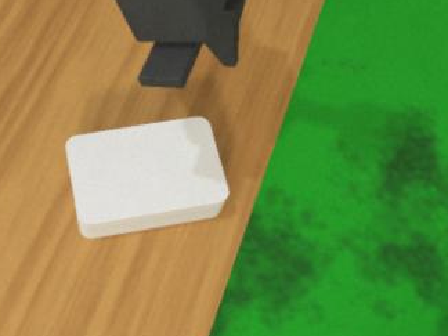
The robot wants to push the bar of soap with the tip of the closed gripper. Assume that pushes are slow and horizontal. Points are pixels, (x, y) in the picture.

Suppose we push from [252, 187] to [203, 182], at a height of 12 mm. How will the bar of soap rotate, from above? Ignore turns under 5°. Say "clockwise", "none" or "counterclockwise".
none
